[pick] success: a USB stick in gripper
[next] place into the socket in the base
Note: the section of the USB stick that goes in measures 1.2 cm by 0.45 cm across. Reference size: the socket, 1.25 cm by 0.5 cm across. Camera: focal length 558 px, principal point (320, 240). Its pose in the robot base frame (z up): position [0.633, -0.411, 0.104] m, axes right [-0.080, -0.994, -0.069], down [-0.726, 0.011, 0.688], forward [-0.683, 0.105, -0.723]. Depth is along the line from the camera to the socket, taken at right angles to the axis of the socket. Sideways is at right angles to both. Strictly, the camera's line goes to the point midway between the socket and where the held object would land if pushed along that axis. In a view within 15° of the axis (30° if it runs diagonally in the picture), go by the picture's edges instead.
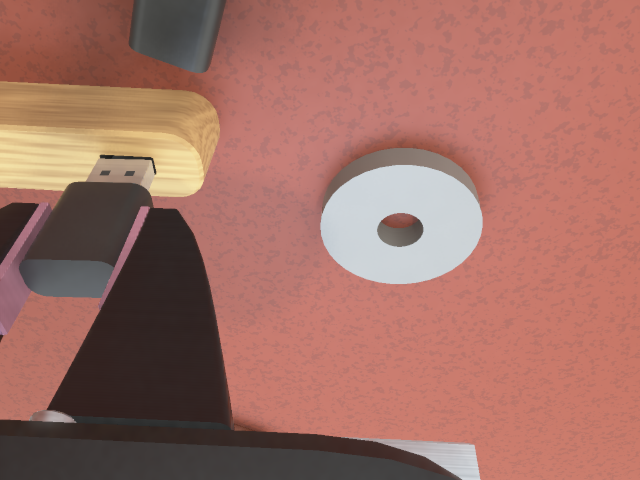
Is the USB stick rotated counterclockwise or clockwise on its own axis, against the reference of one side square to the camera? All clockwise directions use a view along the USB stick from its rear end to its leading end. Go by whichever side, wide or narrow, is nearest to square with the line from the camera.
counterclockwise
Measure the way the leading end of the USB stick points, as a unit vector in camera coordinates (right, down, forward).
[0.02, -0.66, 0.75]
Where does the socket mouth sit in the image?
(128, 164)
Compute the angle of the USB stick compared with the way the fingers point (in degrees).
2 deg
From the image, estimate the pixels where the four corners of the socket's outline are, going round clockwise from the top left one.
(98, 154), (153, 157), (157, 174), (104, 172)
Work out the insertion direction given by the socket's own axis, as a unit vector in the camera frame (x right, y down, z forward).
[0.07, -0.69, 0.72]
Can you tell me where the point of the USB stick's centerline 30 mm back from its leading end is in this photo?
(82, 258)
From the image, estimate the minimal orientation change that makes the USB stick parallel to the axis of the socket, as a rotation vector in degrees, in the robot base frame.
[-3, -2, 0]
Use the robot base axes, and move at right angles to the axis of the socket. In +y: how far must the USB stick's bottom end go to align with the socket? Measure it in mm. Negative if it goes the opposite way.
+0.6
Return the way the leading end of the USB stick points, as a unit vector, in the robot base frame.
[-0.03, 0.05, -1.00]
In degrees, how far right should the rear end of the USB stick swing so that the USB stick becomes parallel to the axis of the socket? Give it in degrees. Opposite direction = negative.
-1
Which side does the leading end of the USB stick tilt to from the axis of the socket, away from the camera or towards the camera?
away
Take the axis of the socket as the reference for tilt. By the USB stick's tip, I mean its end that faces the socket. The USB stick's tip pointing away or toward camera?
away
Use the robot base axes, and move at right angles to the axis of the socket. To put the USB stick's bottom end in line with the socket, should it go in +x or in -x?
-x
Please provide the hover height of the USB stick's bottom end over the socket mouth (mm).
1.9 mm
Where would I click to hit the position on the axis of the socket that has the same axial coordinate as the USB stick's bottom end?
(125, 169)
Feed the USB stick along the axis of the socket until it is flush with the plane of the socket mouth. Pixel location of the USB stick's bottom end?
(129, 162)
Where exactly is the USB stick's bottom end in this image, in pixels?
(127, 167)
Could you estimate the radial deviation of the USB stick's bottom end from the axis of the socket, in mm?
0.9 mm
